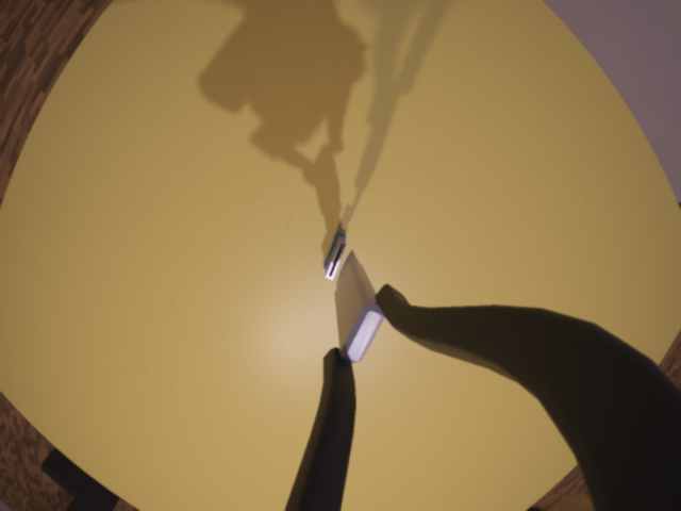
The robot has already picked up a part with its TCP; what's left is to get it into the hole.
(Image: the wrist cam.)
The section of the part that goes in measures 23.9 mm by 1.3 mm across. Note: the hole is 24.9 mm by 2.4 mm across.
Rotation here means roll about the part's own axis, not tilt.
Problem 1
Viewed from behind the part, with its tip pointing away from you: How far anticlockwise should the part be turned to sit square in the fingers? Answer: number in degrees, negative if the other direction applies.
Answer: -13.4
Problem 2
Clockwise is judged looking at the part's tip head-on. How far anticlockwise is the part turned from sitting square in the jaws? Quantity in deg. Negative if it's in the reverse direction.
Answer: -13.4
